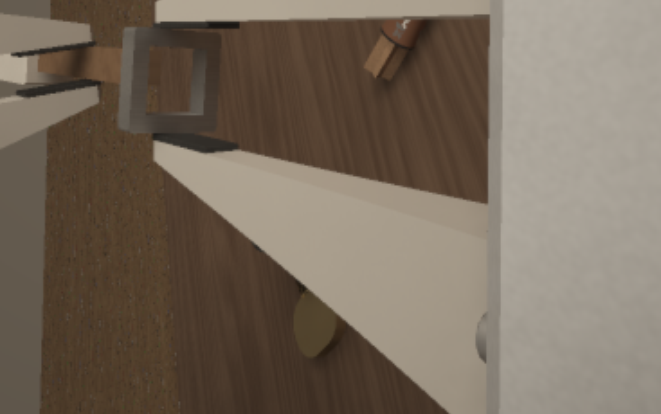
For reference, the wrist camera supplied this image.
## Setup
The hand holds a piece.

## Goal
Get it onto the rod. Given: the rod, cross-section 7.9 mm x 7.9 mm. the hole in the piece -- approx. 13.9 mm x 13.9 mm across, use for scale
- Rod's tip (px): (145, 67)
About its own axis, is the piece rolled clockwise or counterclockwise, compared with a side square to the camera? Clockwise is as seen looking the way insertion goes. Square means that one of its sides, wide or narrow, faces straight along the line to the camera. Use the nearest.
Counterclockwise
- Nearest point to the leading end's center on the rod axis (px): (163, 69)
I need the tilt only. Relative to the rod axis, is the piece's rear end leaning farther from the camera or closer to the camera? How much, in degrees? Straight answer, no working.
0 deg
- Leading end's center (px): (164, 79)
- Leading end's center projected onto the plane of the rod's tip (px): (146, 77)
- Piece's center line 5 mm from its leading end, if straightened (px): (176, 81)
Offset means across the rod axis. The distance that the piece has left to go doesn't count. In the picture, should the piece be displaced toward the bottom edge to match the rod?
No
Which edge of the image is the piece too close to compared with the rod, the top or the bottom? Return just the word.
bottom
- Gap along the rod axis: 7.6 mm
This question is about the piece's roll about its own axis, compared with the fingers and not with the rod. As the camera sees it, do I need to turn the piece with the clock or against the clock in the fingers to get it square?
against
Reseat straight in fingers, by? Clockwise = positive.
-3°
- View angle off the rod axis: 30 deg
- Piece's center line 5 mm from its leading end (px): (176, 81)
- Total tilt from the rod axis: 0 deg
